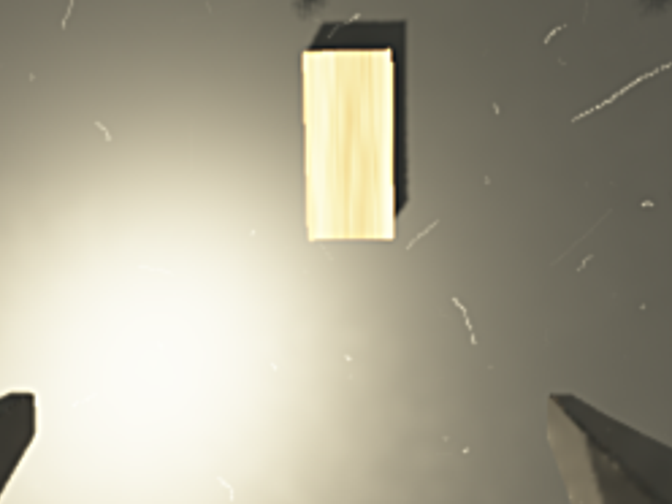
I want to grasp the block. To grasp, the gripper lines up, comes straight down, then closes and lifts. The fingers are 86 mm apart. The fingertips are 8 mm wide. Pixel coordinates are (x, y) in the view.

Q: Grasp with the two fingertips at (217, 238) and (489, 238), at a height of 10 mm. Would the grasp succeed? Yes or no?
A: Yes
